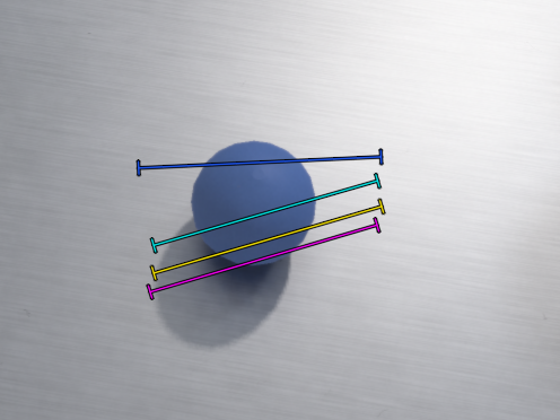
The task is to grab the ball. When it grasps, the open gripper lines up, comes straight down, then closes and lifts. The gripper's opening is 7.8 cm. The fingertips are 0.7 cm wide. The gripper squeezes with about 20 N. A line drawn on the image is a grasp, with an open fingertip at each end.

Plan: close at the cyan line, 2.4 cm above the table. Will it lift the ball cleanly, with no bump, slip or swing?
Yes
